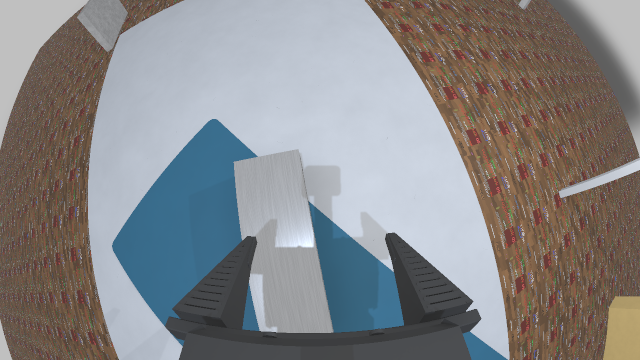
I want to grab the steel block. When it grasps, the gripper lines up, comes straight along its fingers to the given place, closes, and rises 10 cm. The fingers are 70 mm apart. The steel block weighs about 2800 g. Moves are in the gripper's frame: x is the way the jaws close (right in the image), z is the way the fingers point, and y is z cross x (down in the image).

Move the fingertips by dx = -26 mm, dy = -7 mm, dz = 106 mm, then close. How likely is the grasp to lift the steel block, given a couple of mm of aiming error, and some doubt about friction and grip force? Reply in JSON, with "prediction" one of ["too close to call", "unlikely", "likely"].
{"prediction": "unlikely"}
